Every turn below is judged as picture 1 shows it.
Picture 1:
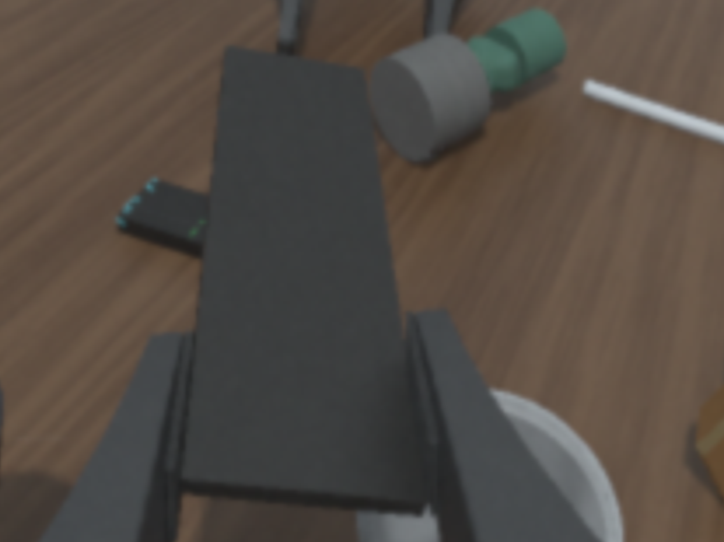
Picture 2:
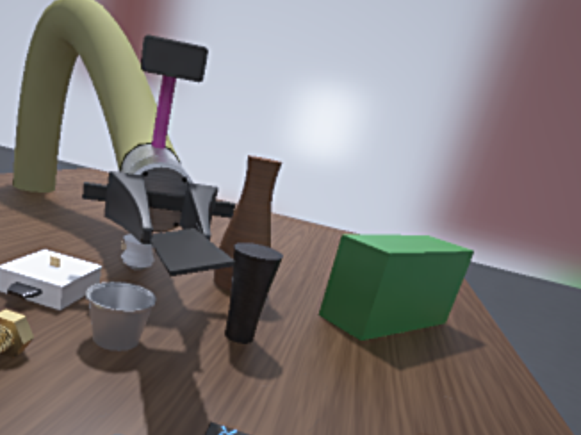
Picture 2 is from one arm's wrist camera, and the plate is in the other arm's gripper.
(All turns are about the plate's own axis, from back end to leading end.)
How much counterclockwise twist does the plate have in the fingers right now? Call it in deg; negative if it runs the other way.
-15
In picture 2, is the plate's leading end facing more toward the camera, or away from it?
Toward
